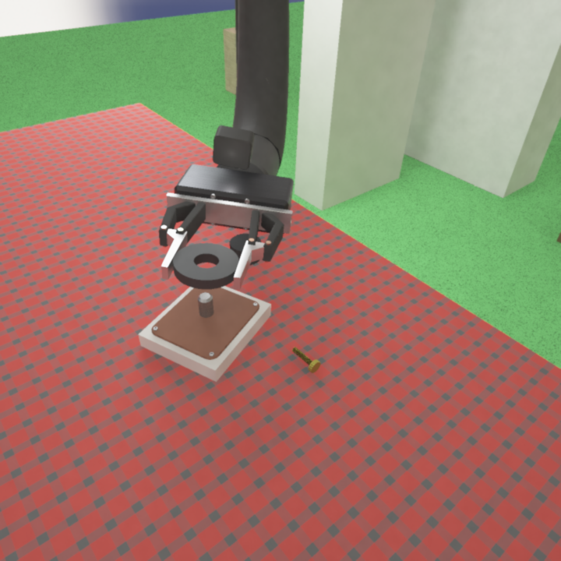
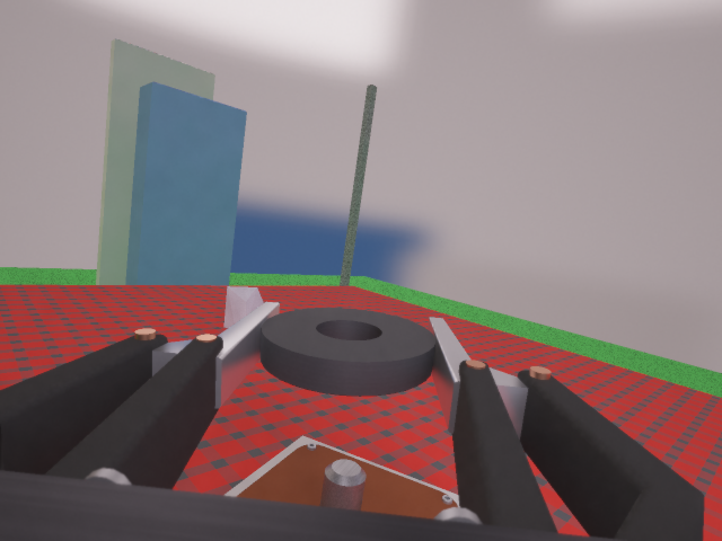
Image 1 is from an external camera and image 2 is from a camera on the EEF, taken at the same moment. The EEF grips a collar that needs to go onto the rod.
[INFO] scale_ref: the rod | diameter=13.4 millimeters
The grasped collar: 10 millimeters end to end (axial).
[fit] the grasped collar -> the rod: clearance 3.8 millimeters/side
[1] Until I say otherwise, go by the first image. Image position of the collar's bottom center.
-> (206, 269)
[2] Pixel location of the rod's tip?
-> (204, 296)
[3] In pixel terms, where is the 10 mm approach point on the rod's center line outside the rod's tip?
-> (204, 287)
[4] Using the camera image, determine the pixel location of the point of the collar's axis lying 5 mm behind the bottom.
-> (206, 264)
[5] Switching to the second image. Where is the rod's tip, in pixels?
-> (346, 467)
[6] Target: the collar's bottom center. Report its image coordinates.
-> (346, 358)
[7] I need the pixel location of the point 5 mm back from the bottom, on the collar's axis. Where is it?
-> (348, 343)
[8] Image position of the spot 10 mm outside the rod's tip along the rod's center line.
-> (350, 438)
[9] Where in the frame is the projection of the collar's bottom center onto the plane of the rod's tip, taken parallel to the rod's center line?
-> (332, 457)
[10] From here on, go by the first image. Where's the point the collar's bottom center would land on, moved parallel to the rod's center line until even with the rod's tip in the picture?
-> (209, 300)
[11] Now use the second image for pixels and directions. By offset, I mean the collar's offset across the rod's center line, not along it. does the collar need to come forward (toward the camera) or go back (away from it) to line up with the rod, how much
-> forward, 4.7 mm
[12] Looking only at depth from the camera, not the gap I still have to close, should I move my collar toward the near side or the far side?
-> Toward the near side.
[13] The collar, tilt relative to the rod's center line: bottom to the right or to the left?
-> Right
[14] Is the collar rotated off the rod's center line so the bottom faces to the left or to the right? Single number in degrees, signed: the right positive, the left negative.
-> 3
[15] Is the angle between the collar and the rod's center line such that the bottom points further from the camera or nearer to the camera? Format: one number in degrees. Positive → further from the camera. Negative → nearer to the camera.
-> 3
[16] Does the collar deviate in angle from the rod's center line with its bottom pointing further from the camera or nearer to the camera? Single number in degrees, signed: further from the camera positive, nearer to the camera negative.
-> 3
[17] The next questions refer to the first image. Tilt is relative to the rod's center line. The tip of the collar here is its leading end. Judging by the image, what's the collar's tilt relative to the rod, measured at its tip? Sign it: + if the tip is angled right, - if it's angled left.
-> -4°
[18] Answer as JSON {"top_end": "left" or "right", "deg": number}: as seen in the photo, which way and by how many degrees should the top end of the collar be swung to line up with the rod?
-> {"top_end": "left", "deg": 4}
